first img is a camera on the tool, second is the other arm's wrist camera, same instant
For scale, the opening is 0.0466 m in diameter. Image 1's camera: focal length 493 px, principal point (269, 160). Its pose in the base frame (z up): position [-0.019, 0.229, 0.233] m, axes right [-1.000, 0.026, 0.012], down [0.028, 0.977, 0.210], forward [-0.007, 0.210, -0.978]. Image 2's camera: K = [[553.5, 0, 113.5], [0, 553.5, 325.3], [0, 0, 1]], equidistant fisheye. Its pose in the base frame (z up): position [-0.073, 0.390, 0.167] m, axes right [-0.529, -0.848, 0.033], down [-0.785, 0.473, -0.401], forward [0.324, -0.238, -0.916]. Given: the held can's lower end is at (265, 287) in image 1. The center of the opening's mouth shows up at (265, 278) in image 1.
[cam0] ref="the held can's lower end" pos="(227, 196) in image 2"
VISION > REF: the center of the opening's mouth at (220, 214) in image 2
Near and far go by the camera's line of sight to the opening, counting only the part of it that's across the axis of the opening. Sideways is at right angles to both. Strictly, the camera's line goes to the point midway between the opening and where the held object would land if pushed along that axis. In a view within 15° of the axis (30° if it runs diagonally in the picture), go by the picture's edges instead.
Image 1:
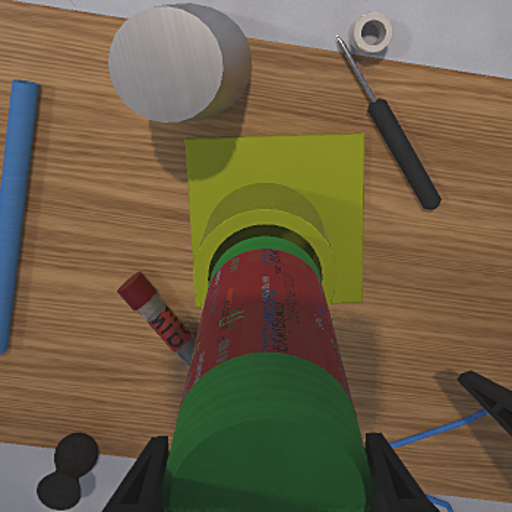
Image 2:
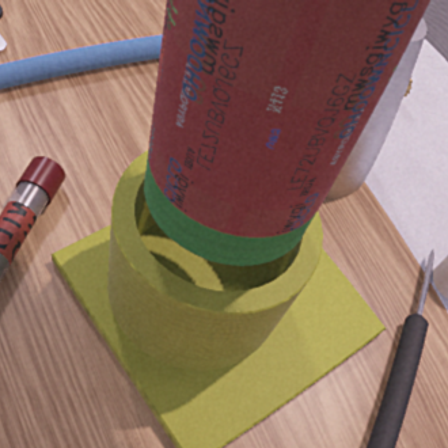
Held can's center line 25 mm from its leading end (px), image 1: (265, 320)
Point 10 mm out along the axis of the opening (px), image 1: (265, 290)
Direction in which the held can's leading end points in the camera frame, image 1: [-0.01, -0.21, 0.98]
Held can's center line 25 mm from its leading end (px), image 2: (249, 129)
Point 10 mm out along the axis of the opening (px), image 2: (228, 192)
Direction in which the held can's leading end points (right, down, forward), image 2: [-0.03, 0.40, 0.92]
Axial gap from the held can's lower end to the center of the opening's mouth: 8.0 mm
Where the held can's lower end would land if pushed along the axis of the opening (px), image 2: (221, 214)
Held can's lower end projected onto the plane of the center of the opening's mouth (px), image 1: (265, 278)
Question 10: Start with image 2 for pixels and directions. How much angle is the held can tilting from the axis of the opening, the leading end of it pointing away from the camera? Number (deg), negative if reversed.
0
